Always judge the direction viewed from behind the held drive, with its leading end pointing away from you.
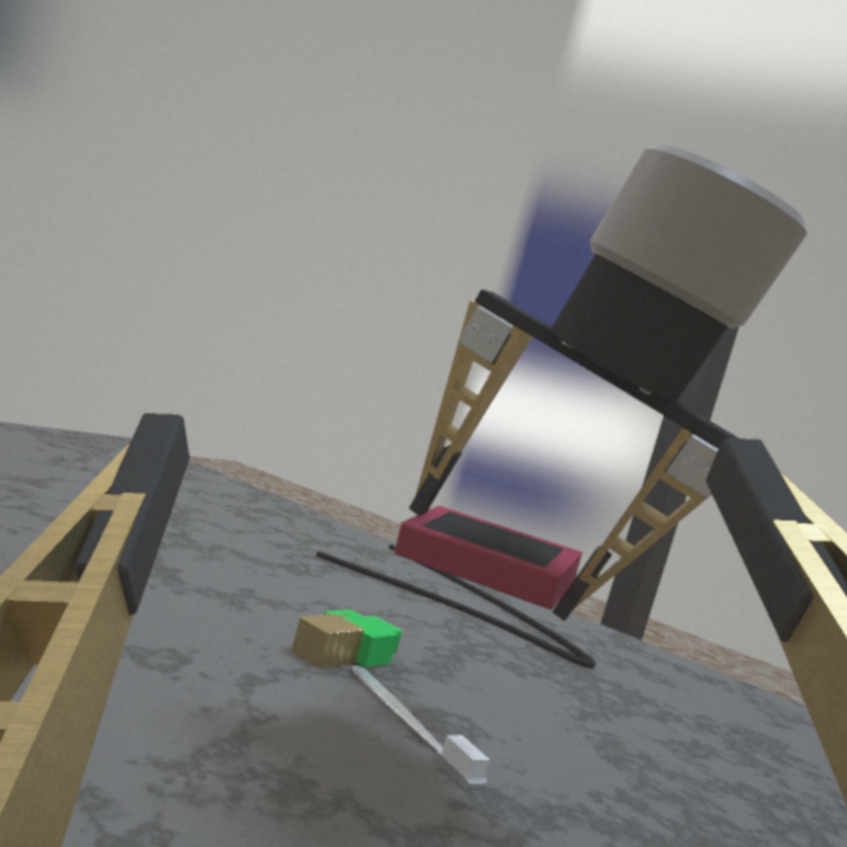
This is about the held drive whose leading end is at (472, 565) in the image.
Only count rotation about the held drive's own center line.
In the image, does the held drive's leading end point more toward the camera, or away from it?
toward
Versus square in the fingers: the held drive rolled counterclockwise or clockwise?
clockwise
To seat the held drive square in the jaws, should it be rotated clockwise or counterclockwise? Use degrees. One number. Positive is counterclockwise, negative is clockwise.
18
